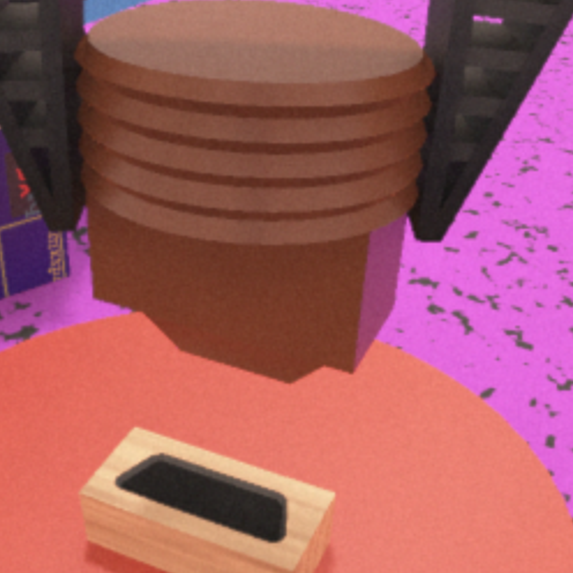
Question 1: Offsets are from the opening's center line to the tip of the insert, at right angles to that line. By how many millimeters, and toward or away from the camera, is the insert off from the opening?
3 mm away from the camera.
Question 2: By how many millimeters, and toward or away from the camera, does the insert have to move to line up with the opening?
3 mm toward the camera.
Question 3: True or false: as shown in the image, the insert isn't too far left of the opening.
True
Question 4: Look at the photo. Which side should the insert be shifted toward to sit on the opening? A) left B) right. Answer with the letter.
A
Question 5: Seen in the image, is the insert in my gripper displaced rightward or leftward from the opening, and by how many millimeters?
Rightward, 6 mm
